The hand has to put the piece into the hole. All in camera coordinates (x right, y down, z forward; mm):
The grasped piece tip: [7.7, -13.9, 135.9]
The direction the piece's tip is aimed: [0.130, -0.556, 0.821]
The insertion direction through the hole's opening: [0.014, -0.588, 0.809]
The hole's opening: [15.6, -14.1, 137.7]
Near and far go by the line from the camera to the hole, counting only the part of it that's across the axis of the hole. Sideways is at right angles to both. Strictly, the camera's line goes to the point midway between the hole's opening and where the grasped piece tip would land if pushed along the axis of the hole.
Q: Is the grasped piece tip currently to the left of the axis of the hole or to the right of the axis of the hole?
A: left

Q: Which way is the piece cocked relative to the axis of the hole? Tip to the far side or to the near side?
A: far side

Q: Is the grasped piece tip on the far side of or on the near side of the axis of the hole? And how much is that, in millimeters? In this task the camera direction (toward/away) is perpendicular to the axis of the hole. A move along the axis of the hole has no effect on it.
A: near side, 2.0 mm

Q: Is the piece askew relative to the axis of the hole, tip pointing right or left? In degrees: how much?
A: right, 6°
